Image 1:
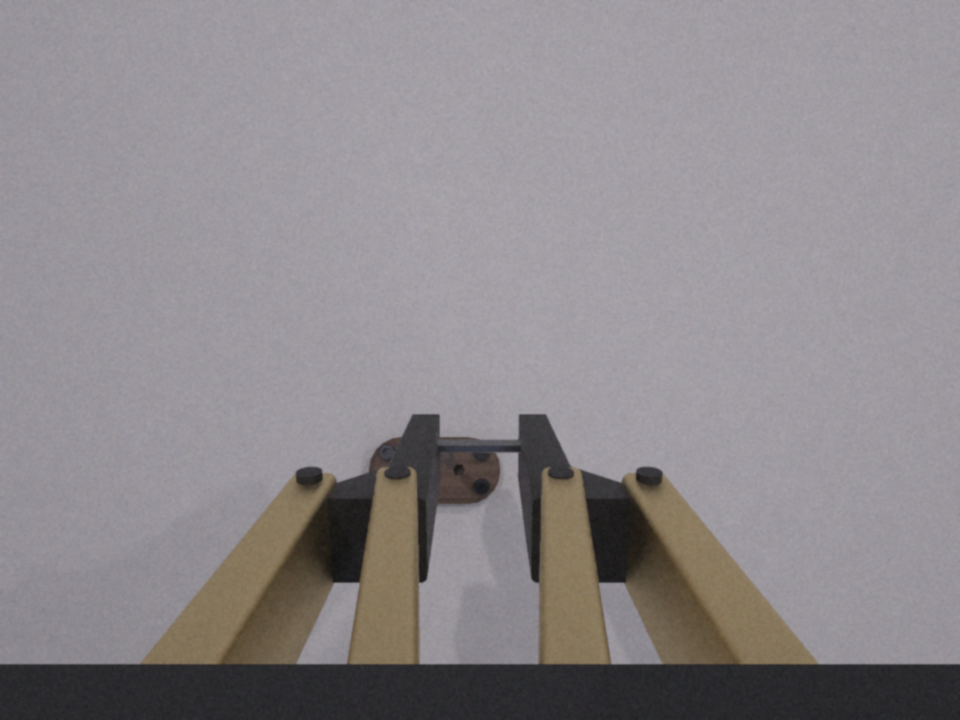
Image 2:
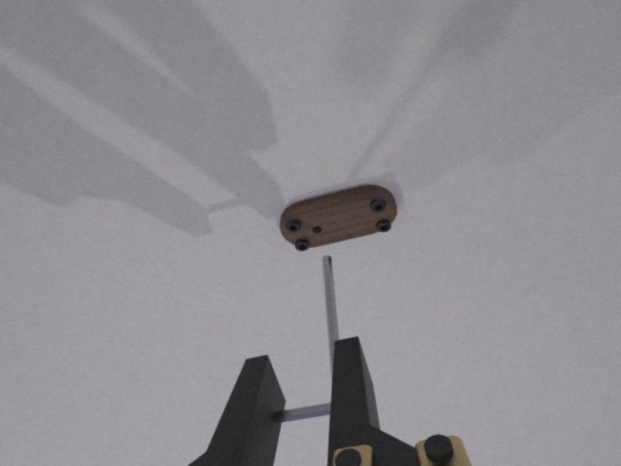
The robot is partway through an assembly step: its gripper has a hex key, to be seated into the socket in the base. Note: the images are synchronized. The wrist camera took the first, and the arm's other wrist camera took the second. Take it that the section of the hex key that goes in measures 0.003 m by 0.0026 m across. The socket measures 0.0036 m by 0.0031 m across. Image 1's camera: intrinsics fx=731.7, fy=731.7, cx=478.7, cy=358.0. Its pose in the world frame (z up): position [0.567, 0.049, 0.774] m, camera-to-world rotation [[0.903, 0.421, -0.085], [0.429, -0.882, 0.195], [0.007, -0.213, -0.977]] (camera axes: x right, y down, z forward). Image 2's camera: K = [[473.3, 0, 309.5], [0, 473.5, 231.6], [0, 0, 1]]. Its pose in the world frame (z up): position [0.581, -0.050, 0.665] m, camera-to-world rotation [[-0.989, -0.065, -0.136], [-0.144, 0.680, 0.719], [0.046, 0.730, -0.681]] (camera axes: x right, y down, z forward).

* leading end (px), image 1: (450, 464)
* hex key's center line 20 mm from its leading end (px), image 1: (448, 457)
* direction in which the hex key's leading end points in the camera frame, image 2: [-0.04, -0.74, 0.67]
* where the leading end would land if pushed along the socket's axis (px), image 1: (451, 467)
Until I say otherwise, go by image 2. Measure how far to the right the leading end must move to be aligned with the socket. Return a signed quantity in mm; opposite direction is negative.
-2
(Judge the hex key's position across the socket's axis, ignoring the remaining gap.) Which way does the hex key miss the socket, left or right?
right
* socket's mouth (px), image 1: (459, 470)
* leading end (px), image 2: (326, 257)
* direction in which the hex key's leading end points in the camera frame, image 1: [-0.01, 0.23, 0.97]
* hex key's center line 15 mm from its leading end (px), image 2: (330, 298)
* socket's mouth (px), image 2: (317, 229)
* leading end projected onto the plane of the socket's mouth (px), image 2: (324, 229)
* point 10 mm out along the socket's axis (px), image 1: (458, 467)
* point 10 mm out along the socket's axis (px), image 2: (318, 253)
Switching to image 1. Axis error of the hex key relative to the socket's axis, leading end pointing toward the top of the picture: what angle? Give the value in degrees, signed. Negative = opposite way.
-1
